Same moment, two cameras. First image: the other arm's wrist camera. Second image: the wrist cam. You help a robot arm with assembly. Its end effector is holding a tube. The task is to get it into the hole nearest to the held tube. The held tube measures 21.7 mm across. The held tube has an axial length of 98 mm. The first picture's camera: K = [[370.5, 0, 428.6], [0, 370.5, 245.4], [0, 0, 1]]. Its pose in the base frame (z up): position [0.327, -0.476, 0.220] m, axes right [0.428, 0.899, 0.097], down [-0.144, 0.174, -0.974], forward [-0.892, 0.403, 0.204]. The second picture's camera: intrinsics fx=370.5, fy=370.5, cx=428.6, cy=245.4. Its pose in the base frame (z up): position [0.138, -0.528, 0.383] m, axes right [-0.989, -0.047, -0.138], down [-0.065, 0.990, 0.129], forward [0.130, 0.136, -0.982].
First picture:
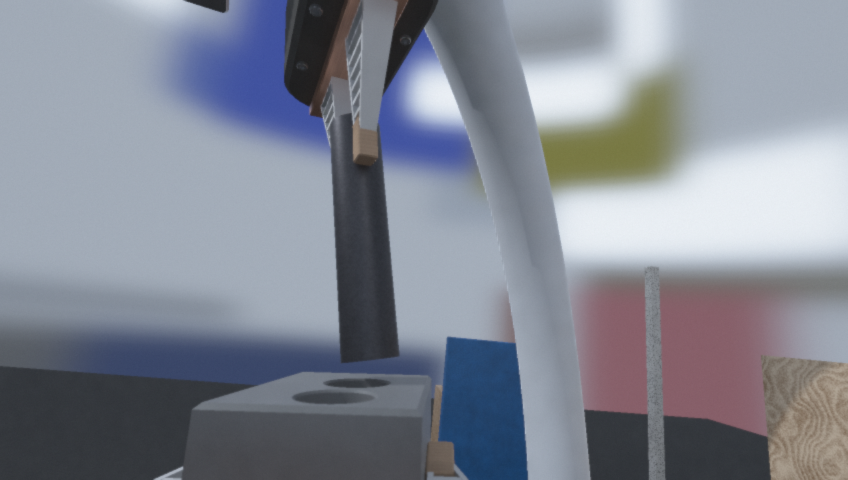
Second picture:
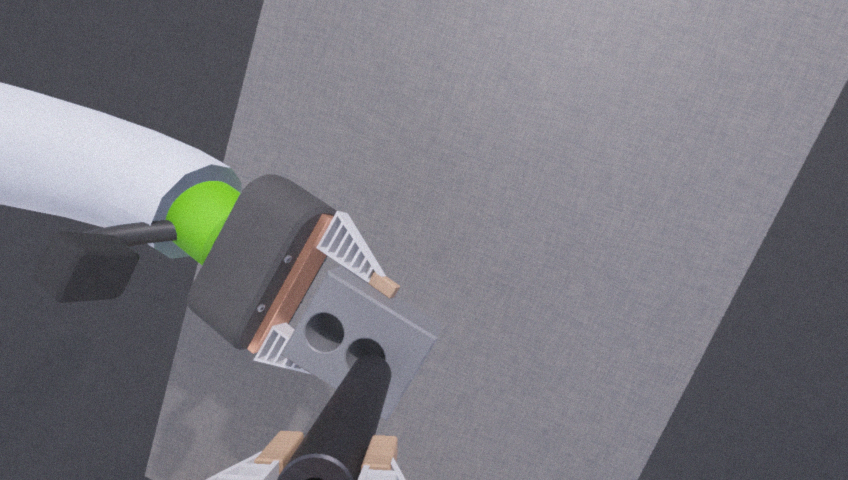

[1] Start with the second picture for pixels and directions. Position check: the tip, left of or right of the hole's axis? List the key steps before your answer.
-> Tip at (370, 375), hole at (365, 358)
Gap along the axis ≈ 7.2 mm
Pushed straight in, it lands at (374, 369)
Its miss has a component of 8.8 px right
Scale that way ≈ 1.8 px/mm
Offset = 8.8 / 1.8 = 4.9 mm
Final answer: Right

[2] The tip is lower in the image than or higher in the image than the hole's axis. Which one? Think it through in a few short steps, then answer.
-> Tip at (370, 375), hole at (365, 358)
Gap along the axis ≈ 7.2 mm
Pushed straight in, it lands at (374, 369)
Its miss has a component of 10.9 px down in the image
Scale that way ≈ 1.79 px/mm
Offset = 10.9 / 1.79 = 6.1 mm
Final answer: Lower

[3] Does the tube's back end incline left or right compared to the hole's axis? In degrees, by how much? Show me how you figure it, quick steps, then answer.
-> Tip at (370, 375)
50 mm back along its center line: (351, 416)
If it were straight, that would be at (339, 428)
The difference has a component of 12.1 px right
At about 2.5 px/mm, that's 12.1 / 2.5 = 4.8 mm
Its back end leans asin(4.8 / 50) = 6° that way, so its tip points left
Final answer: Right, 6 degrees

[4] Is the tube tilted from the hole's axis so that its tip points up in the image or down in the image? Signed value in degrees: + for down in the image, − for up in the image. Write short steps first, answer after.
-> Tip at (370, 375)
50 mm back along its center line: (351, 416)
If it were straight, that would be at (339, 428)
The difference has a component of 12.1 px up in the image
At about 2.46 px/mm, that's 12.1 / 2.46 = 4.9 mm
Its back end leans asin(4.9 / 50) = 6° that way, so its tip points down in the image
Final answer: 6

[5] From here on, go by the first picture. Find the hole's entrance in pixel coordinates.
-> (357, 382)

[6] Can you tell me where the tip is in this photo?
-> (370, 359)

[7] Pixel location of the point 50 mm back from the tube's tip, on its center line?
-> (362, 231)

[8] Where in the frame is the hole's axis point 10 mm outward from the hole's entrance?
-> (359, 352)

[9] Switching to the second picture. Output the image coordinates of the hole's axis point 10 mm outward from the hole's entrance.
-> (360, 365)

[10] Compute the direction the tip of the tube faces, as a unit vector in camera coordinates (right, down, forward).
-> [-0.01, 0.03, 1.00]

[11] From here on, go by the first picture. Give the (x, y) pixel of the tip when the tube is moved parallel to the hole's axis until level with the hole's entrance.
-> (369, 380)

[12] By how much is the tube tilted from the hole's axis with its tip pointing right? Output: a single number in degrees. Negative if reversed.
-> 7

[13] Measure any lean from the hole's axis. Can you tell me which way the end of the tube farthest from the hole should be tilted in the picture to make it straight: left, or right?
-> Right

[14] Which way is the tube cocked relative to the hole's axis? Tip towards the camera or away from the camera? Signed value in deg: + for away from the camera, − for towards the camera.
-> -3

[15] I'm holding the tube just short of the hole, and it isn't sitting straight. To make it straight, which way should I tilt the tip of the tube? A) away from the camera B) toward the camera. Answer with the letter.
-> A
